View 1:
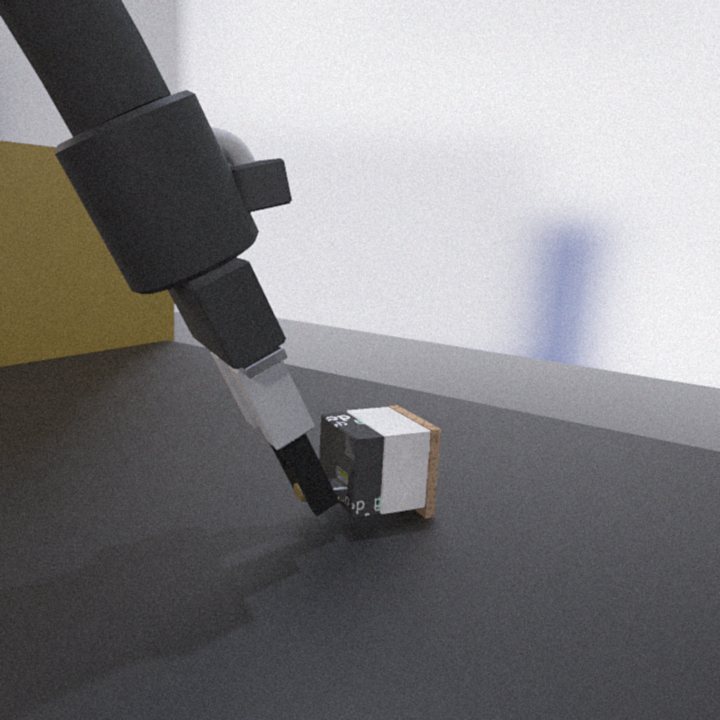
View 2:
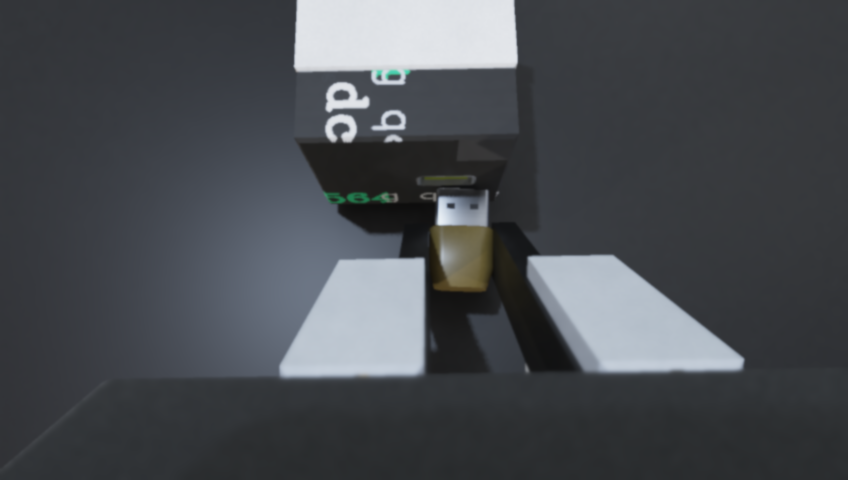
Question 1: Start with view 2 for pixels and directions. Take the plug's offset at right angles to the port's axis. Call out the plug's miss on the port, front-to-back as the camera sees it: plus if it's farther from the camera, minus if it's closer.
+5.7 mm
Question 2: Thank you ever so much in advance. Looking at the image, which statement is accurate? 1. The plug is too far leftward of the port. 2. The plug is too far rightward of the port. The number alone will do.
2
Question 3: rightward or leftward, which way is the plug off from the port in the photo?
rightward
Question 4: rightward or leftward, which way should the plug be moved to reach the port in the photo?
leftward
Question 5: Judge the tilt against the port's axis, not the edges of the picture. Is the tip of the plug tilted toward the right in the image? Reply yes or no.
yes
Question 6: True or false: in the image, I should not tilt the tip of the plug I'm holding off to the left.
False
